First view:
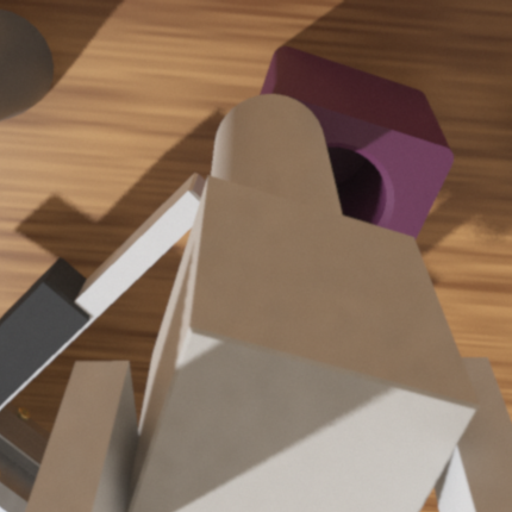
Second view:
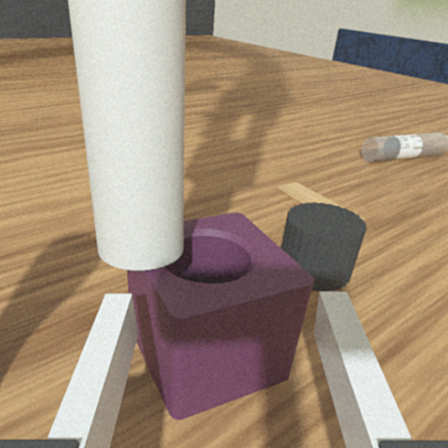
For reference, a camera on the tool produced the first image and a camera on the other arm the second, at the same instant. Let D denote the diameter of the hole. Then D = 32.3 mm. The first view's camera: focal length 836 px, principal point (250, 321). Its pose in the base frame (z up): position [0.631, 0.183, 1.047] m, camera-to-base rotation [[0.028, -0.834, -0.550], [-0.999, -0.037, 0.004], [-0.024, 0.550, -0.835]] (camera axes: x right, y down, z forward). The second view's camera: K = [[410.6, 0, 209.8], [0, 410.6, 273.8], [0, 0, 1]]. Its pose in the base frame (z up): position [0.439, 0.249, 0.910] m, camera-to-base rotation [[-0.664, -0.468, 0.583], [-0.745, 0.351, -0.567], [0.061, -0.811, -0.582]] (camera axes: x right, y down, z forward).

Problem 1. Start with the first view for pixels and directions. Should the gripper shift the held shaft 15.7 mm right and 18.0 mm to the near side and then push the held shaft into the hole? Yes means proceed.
No. That move goes the wrong way. Swing the held shaft's tail end 2.5° to the far side, pivoting on its tip. Shift the held shaft 15.7 mm right and 18.0 mm to the far side. Then slide it straight in.
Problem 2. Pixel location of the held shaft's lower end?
(269, 149)
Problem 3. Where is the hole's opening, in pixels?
(330, 203)
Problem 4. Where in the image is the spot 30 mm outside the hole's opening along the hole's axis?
(336, 254)
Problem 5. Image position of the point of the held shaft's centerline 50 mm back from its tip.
(274, 224)
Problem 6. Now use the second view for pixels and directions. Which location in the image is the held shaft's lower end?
(141, 247)
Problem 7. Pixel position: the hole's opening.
(207, 253)
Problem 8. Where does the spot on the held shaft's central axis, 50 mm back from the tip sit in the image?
(133, 98)
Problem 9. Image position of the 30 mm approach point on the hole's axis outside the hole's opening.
(213, 174)
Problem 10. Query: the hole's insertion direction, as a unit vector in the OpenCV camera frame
[-0.06, 0.81, 0.58]
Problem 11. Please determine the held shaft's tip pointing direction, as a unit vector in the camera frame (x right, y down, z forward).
[-0.04, 0.84, 0.54]
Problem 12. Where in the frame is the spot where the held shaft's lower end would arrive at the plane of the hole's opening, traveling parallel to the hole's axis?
(141, 250)
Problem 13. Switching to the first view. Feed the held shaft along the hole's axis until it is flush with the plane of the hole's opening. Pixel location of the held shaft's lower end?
(269, 147)
